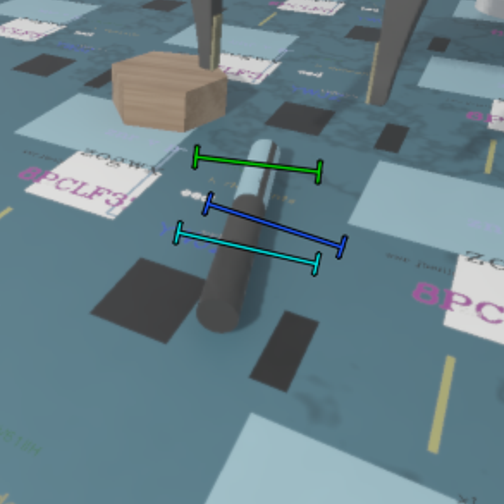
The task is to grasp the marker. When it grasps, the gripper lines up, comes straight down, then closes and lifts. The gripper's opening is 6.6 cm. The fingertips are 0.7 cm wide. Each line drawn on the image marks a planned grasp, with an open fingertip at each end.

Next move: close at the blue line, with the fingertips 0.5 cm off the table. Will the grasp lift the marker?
Yes.
